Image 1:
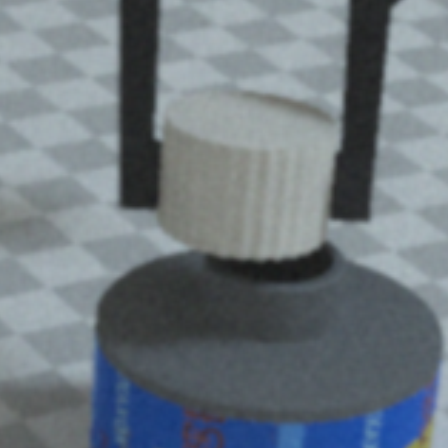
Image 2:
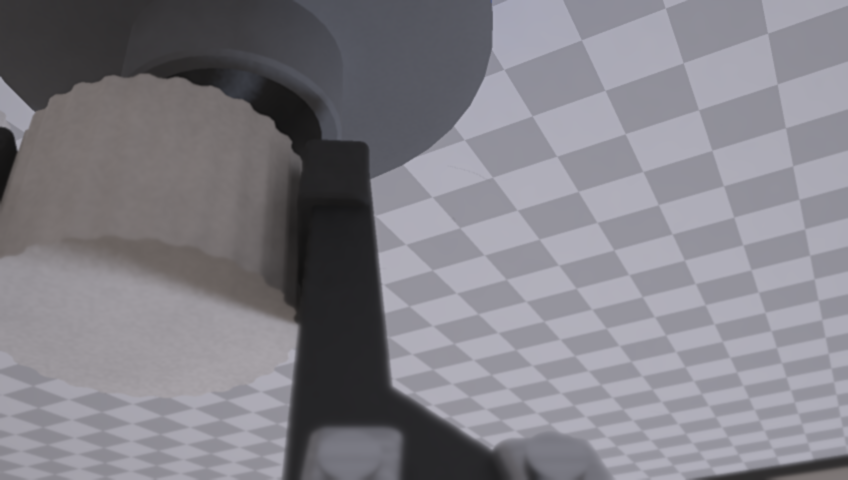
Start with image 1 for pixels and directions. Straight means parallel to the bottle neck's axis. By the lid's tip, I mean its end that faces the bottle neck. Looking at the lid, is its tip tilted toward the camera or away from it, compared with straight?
toward
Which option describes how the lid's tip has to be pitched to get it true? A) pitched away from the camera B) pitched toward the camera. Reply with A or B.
A
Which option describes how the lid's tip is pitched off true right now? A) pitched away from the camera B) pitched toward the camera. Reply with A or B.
B
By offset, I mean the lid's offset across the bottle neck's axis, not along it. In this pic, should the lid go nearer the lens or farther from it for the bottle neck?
Farther
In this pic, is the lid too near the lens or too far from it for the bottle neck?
Too near
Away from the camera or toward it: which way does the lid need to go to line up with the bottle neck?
away
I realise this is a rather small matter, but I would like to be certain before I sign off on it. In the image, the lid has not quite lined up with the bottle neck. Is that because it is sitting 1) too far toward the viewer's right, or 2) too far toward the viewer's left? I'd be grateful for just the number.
2
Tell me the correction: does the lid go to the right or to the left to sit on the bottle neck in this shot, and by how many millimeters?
To the right, 7.7 millimeters
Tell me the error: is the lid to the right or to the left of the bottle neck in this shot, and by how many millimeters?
To the left, 7.7 millimeters
